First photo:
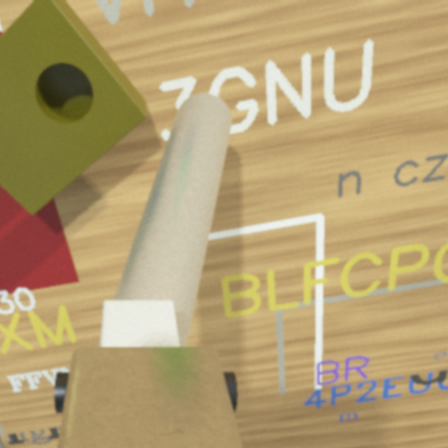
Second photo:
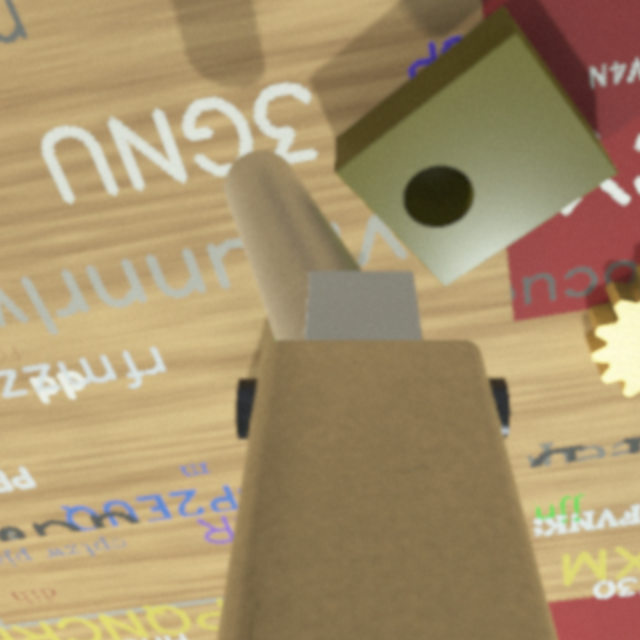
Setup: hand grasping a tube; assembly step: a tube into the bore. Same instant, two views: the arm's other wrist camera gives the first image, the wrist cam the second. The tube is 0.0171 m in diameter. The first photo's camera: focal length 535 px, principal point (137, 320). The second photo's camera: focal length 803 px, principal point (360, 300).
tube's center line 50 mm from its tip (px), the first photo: (176, 223)
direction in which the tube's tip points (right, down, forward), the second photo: [-0.25, -0.40, 0.88]
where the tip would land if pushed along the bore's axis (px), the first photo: (201, 115)
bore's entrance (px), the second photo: (438, 197)
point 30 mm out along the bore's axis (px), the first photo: (53, 124)
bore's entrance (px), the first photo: (64, 94)
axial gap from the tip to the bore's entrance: 5.4 mm
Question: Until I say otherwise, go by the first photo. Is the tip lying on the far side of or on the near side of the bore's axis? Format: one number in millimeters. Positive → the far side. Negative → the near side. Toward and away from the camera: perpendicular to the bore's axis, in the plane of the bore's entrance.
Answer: +8.1
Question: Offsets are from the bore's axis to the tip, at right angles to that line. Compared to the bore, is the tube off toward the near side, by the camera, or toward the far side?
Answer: Toward the far side, 8.1 mm.
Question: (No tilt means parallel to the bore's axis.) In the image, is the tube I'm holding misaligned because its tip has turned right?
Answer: Yes
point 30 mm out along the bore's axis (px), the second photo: (451, 267)
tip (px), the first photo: (203, 120)
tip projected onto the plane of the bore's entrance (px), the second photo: (263, 175)
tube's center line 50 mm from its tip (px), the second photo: (299, 262)
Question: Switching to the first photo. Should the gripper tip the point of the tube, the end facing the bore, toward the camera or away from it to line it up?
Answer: Away from it
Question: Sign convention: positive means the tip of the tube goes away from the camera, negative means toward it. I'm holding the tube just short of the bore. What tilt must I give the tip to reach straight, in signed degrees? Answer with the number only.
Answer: 12
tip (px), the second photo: (261, 186)
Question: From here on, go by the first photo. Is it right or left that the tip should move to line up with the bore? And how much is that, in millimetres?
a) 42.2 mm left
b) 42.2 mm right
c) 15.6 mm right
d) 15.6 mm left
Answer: a
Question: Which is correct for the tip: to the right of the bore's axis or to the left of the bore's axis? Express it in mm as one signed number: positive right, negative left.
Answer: +42.2
